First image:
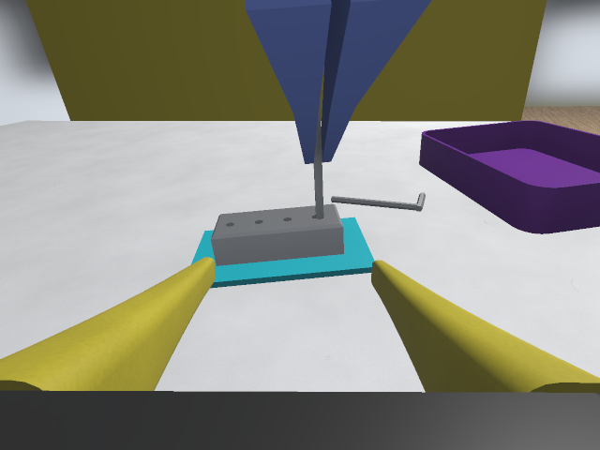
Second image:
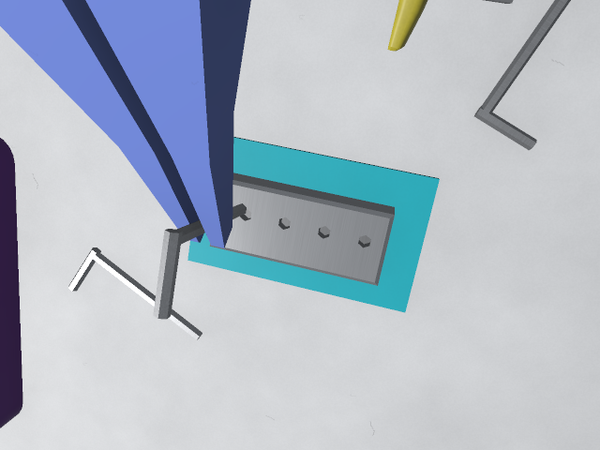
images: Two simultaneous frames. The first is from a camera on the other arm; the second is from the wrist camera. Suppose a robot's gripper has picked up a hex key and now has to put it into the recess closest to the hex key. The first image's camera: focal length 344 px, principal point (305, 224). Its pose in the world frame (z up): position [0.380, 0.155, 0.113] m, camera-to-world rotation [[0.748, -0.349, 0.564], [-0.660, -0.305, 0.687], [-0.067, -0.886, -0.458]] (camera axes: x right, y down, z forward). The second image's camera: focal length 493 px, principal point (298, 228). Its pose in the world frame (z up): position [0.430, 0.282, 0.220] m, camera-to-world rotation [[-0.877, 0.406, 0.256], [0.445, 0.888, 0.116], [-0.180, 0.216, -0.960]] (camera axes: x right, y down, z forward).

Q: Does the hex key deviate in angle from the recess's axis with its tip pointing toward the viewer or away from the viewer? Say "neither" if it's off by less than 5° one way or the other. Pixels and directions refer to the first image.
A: neither
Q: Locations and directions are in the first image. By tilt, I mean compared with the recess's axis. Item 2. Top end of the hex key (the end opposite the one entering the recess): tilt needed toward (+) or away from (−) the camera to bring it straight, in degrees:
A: -2.8°
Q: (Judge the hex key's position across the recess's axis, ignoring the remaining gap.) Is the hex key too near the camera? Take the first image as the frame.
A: Yes
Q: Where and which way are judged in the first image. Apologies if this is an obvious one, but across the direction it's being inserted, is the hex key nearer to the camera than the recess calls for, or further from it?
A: nearer
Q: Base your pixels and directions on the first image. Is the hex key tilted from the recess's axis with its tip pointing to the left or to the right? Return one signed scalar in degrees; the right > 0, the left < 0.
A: -0.8
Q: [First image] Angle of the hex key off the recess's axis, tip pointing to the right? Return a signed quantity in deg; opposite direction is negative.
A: -0.8
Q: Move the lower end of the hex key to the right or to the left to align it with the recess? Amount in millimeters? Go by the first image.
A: left, 2.2 mm
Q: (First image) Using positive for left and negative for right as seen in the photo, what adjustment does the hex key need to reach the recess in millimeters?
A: +2.2 mm
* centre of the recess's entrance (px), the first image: (315, 216)
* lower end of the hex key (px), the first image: (319, 217)
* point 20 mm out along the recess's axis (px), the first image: (314, 185)
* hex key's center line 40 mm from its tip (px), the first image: (317, 151)
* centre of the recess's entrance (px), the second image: (245, 214)
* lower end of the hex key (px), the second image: (241, 209)
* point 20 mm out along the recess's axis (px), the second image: (230, 224)
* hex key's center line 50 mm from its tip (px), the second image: (195, 229)
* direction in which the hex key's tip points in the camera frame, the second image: [0.18, -0.17, 0.97]
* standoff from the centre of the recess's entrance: 0.3 mm
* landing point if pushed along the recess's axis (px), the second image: (241, 209)
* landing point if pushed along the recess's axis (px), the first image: (319, 217)
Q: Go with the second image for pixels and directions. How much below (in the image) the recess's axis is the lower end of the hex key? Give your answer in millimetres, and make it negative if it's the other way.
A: -2.4
